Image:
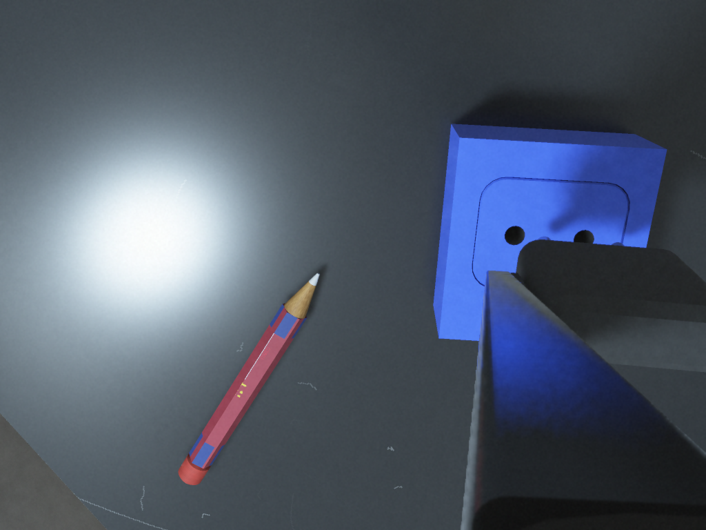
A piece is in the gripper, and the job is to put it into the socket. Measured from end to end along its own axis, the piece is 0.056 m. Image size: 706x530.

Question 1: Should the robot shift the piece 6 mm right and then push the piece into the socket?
Not yet. That move goes the wrong way. Tilt the piece's back end 3° right, pivoting on its tip. Shift the piece 6 mm left. Then slide it straight in.
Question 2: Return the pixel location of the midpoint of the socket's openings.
(549, 237)
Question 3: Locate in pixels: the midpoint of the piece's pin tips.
(579, 246)
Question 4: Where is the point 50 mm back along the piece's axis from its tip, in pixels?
(635, 326)
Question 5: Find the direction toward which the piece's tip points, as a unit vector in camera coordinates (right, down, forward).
[0.09, -0.34, 0.93]
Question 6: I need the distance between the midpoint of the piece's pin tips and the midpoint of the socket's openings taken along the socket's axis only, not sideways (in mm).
8 mm
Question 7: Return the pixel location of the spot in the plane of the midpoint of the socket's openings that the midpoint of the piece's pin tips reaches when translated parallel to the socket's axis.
(572, 237)
